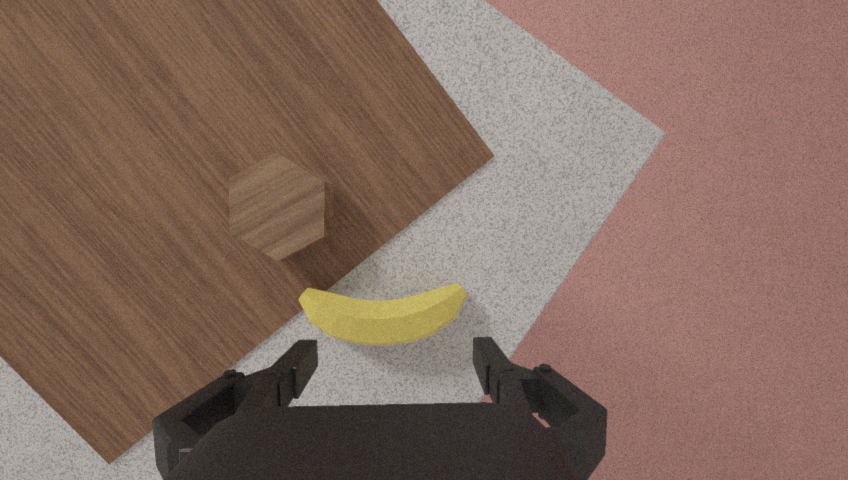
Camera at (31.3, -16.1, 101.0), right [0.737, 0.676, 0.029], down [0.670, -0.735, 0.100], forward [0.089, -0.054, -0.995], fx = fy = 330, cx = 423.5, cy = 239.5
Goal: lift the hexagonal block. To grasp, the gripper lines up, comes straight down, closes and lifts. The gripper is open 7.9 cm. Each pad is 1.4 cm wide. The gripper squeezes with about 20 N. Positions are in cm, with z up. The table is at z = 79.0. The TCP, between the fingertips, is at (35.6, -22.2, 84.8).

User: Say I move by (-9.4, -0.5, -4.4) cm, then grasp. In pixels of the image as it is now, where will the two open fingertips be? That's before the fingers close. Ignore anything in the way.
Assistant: (217, 228) and (345, 227)

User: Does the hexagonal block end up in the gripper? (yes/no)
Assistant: yes

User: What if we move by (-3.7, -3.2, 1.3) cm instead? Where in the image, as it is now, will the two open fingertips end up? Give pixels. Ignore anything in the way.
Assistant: (202, 363) and (373, 360)

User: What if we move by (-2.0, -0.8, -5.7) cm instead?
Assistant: (311, 305) and (428, 304)

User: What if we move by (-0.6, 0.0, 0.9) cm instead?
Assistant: (303, 353) and (467, 350)
